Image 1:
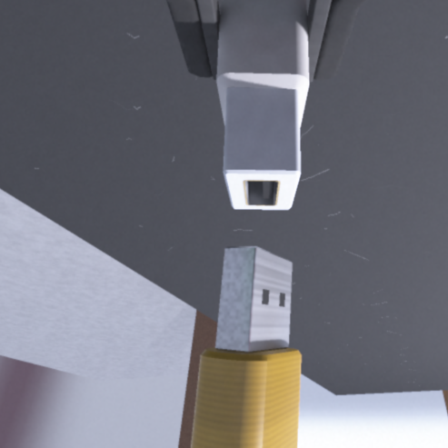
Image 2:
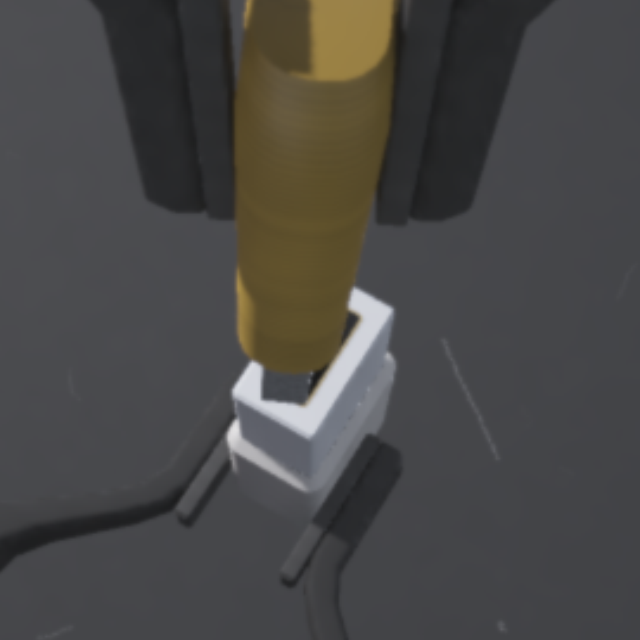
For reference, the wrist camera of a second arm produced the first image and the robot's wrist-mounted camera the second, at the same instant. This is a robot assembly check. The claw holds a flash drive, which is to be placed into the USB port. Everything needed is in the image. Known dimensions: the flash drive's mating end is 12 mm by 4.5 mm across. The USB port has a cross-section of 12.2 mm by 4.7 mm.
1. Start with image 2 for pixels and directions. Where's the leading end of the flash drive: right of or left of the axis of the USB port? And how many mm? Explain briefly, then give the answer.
Leading end at (288, 346), USB port at (314, 350)
Gap along the axis ≈ 10.3 mm
Pushed straight in, it lands at (289, 388)
Its miss has a component of 24.6 px left
Scale that way ≈ 9.21 px/mm
Offset = 24.6 / 9.21 = 2.7 mm
So: Left, 2.7 mm
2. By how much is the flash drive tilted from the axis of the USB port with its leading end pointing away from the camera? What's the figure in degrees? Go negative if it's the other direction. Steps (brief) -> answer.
If it were straight, the flash drive would be seen about 25° from end-on
It's seen about 24° from end-on
Its tail end leans 25 - 24 = 1° towards the camera, so its leading end points away from the camera
So: 1
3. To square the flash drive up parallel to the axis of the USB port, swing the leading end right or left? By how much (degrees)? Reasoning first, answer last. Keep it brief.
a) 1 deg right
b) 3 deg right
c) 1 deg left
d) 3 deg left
Leading end at (288, 346)
30 mm back along its center line: (307, 165)
If it were straight, that would be at (285, 154)
The difference has a component of 21.6 px right
At about 14.61 px/mm, that's 21.6 / 14.61 = 1.5 mm
Its tail end leans asin(1.5 / 30) = 3° that way, so its leading end points left
So: b
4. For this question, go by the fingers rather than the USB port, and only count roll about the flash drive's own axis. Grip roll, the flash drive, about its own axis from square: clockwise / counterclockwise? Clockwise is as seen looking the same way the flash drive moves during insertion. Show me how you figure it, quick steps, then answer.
Across its leading end, its midline runs from (265, 344) to (311, 349)
Square in the fingers, that would run from (265, 345) to (311, 347)
So it's rolled about 4° clockwise
So: Clockwise
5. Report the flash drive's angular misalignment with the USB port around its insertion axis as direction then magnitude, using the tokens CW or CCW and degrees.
CCW 26
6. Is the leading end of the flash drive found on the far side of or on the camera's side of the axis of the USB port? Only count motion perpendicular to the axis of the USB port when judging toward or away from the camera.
Camera's side
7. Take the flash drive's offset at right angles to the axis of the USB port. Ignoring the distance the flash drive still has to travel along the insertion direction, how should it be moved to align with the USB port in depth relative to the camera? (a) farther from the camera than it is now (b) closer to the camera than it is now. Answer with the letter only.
a
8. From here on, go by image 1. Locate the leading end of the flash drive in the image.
(261, 254)
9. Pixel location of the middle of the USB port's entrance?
(261, 194)
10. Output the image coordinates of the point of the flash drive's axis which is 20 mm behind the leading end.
(250, 420)
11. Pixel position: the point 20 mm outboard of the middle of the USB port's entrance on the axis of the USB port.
(260, 329)
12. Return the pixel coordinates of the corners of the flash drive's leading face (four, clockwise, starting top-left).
(224, 246), (256, 245), (293, 261), (265, 261)
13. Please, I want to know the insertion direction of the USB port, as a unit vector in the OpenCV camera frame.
[0.00, -0.96, 0.29]
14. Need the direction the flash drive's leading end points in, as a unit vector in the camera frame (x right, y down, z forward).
[0.06, -0.96, 0.29]
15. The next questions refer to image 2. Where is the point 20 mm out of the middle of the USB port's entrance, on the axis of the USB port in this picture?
(318, 253)
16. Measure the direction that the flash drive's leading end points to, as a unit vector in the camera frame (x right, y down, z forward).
[-0.06, 0.22, 0.97]
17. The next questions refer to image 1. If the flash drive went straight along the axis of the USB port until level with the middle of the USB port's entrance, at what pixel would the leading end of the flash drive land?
(262, 182)
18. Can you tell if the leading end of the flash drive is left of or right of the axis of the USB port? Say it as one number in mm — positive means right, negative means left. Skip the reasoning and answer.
0.1
